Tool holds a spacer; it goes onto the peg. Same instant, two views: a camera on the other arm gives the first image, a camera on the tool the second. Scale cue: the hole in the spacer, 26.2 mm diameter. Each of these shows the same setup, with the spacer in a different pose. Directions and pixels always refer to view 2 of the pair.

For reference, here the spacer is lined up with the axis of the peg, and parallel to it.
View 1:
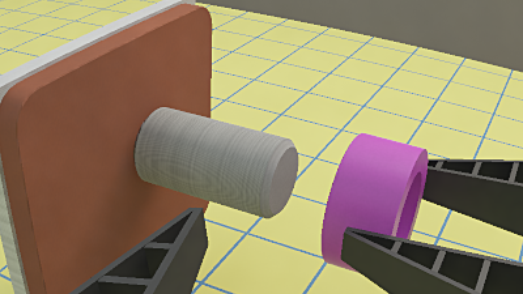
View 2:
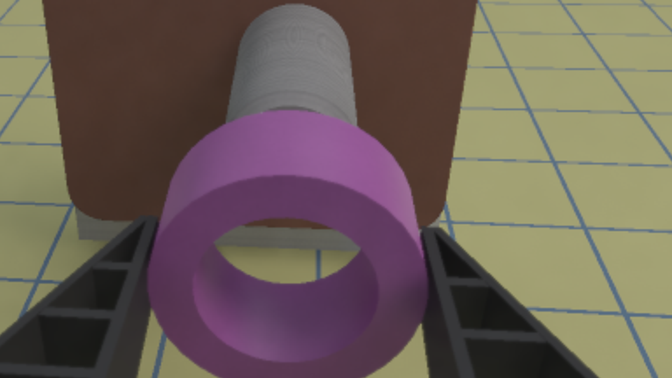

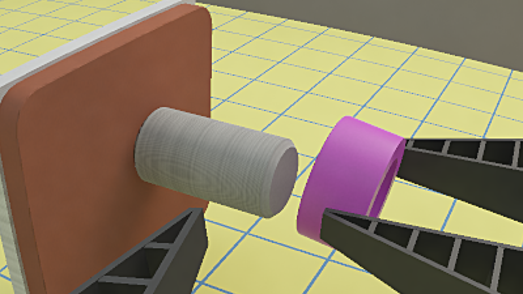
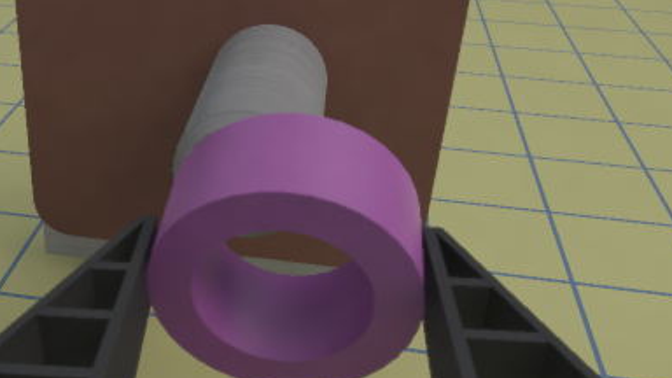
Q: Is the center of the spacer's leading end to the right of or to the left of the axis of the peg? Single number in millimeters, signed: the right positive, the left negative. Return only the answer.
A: 9
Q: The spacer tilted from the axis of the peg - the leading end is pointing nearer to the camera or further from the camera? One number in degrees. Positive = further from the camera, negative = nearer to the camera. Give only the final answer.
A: -8

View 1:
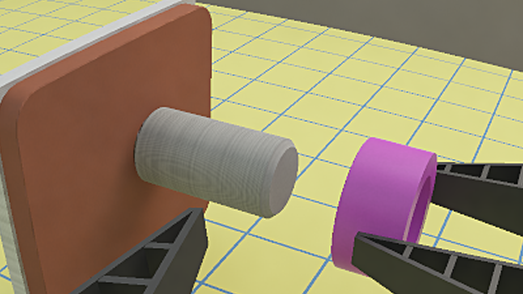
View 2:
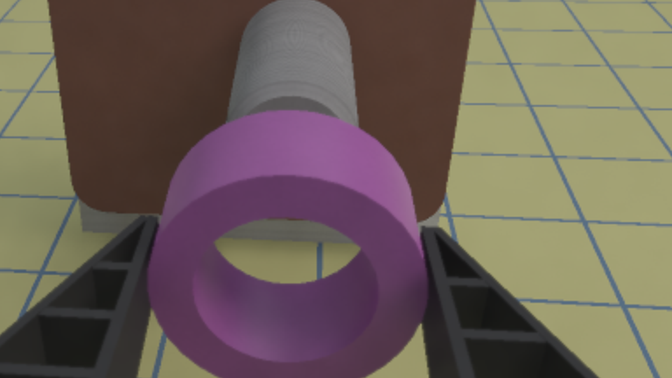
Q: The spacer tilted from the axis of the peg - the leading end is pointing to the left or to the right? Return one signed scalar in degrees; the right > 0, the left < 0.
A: 0
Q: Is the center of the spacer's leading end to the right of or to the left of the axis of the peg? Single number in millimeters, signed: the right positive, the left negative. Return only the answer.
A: 0
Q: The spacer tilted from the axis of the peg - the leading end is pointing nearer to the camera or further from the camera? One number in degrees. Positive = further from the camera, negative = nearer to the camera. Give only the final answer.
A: 0

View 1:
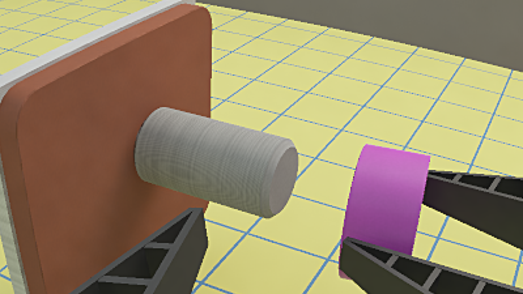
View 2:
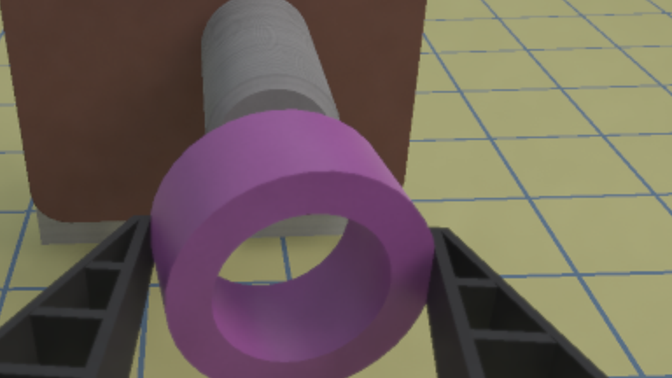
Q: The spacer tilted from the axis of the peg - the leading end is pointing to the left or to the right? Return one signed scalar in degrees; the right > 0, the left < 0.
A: -9
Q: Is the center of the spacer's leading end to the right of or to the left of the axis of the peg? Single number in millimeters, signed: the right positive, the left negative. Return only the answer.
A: -3

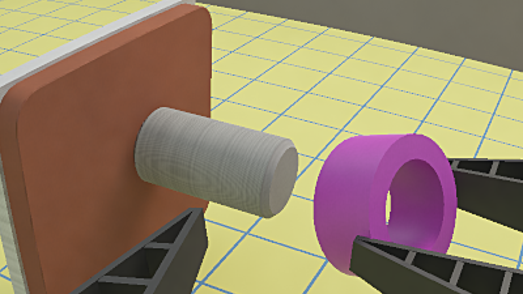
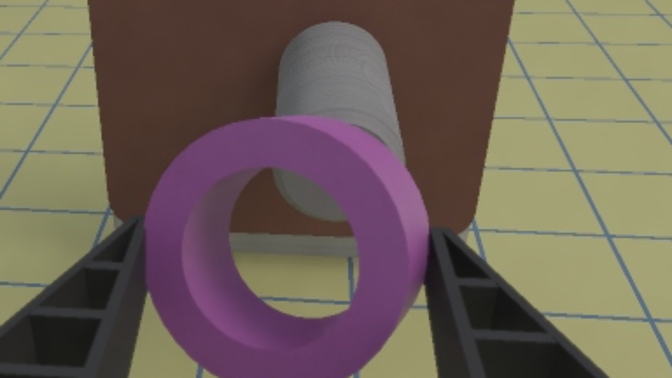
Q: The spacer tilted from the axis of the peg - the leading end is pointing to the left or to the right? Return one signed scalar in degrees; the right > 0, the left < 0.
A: 15
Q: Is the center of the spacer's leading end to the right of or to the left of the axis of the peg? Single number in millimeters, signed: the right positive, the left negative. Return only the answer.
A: -6
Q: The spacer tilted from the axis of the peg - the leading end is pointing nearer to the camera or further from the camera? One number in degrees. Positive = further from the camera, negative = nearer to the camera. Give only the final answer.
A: 26
